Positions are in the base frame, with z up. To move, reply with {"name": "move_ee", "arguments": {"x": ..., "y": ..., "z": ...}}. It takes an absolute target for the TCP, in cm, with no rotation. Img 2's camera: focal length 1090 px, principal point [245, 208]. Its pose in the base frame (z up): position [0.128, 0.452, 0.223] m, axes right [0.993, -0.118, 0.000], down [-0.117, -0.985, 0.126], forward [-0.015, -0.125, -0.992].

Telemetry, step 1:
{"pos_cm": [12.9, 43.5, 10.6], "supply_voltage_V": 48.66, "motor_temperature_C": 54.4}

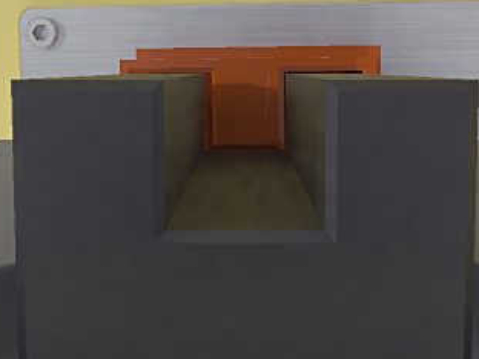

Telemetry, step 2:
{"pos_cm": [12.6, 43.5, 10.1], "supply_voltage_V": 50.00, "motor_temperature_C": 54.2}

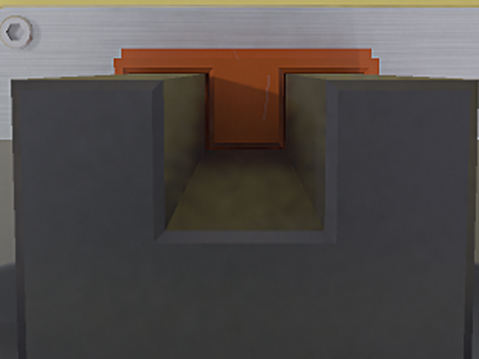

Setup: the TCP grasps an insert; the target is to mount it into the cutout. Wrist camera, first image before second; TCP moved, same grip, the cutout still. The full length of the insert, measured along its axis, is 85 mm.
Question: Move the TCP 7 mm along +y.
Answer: {"name": "move_ee", "arguments": {"x": 12.6, "y": 44.2, "z": 10.1}}
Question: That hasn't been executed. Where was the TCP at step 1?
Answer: [12.9, 43.5, 10.6]
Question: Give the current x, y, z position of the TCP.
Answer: [12.6, 43.5, 10.1]
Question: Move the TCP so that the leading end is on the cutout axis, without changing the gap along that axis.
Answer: {"name": "move_ee", "arguments": {"x": 12.6, "y": 43.5, "z": 10.1}}
